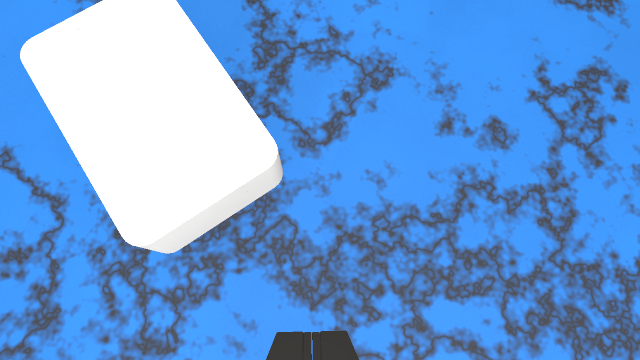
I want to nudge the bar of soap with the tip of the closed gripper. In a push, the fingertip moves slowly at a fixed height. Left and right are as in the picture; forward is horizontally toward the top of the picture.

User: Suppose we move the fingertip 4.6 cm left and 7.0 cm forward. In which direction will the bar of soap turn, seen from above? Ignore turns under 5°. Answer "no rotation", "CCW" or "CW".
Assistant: no rotation

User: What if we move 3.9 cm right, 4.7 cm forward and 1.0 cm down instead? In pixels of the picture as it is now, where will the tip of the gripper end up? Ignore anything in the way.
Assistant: [423, 209]

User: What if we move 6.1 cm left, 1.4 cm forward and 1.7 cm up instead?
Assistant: [80, 311]

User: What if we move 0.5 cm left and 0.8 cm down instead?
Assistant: [295, 352]
